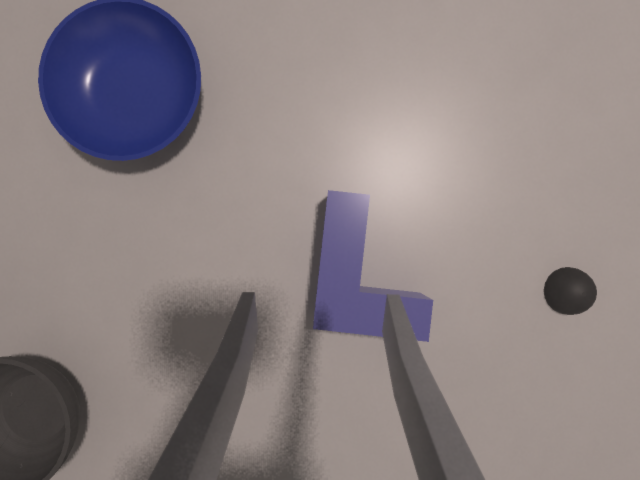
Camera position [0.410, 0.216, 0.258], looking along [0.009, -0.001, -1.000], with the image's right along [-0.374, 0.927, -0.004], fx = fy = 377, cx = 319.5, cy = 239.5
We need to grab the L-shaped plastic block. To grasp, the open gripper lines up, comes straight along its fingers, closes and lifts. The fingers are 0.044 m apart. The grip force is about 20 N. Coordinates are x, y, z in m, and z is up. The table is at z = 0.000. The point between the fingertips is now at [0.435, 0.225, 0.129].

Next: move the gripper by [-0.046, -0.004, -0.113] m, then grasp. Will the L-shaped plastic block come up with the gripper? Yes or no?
Yes

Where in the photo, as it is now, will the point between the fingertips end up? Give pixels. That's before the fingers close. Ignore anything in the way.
[341, 208]

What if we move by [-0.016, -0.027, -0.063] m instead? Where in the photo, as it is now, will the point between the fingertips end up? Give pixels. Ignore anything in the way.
[283, 238]

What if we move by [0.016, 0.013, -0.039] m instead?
[334, 338]
